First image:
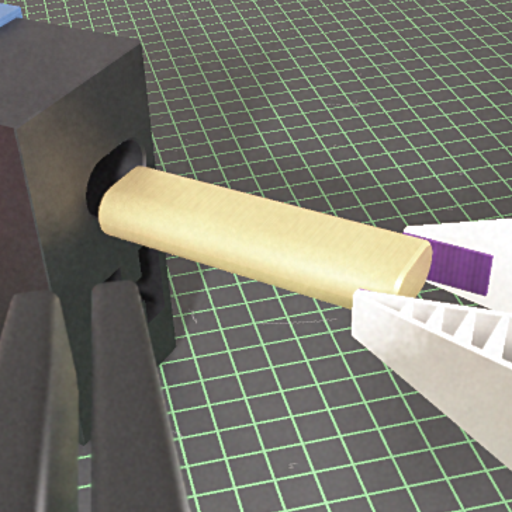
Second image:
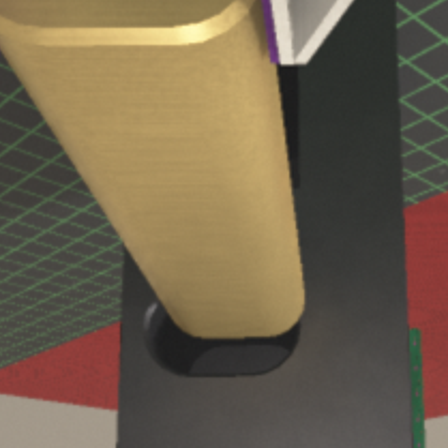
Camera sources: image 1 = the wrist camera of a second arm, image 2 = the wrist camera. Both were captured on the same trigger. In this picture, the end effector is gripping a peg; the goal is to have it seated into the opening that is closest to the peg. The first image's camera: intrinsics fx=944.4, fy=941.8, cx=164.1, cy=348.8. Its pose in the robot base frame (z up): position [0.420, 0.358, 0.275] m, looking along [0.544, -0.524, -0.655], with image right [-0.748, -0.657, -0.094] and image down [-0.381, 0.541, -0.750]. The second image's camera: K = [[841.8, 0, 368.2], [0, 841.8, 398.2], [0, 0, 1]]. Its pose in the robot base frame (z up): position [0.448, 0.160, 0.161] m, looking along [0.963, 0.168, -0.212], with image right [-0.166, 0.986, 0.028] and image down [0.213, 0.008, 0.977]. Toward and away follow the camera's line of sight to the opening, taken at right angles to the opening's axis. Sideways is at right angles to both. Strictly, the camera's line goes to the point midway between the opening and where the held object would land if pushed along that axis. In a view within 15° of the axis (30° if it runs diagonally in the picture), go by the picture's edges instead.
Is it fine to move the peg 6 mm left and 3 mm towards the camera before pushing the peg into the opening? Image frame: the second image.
Yes. It's already straight, so go ahead.
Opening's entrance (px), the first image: [117, 178]
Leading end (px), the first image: [122, 199]
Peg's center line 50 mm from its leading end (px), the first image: [244, 234]
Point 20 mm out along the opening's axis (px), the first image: [163, 191]
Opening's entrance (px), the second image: [222, 327]
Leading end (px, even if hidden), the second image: [237, 300]
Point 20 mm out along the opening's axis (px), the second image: [209, 299]
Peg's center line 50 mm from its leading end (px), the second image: [202, 205]
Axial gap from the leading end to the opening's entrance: 4 mm
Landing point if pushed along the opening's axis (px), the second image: [239, 306]
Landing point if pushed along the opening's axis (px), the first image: [112, 196]
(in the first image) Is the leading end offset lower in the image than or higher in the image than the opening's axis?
Lower
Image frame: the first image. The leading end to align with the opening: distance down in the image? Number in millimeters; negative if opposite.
-6
